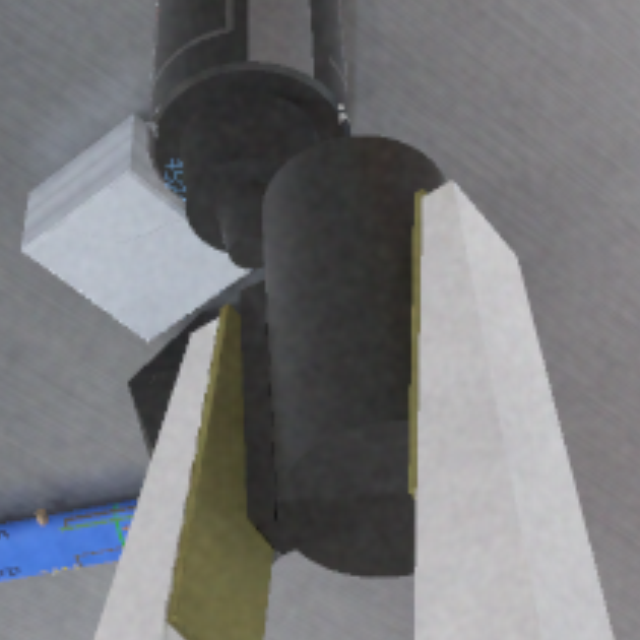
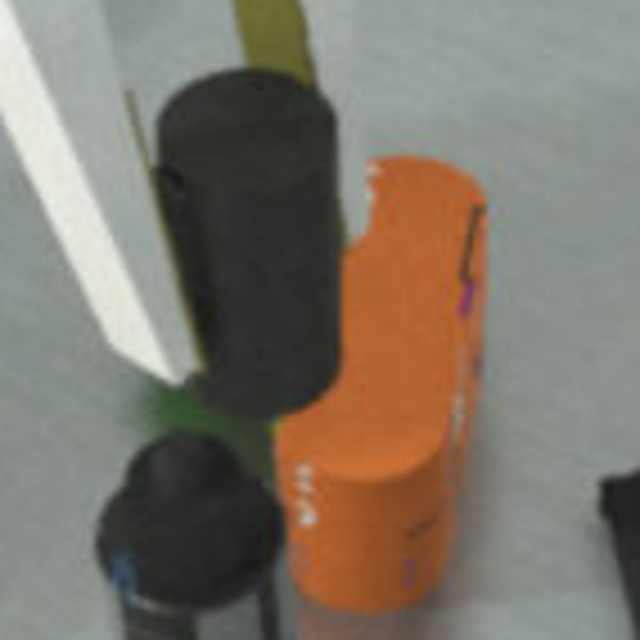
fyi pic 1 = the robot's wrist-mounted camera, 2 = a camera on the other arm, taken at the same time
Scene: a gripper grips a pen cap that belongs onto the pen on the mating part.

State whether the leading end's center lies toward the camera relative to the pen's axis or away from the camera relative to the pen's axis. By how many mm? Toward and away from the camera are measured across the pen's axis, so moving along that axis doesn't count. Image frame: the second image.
away, 8.0 mm
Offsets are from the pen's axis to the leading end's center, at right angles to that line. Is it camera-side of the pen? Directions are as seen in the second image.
No.
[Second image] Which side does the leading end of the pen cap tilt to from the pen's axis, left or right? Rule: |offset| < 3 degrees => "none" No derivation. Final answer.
none
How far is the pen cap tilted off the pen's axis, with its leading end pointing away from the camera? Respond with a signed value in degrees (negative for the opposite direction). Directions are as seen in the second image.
-1
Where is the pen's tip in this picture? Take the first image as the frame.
[251, 253]
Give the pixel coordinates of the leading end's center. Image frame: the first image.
[356, 207]
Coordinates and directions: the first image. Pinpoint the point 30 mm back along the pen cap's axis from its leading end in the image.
[388, 475]
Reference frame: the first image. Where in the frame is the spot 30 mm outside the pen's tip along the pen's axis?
[254, 524]
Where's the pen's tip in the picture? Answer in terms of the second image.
[179, 443]
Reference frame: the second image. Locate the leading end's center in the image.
[260, 358]
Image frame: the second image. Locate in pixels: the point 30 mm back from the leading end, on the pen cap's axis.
[248, 148]
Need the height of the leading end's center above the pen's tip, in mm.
2.4 mm
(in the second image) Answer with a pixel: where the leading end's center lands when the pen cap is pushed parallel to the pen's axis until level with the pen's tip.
[262, 373]
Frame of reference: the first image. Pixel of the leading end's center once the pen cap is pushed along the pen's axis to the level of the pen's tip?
[354, 189]
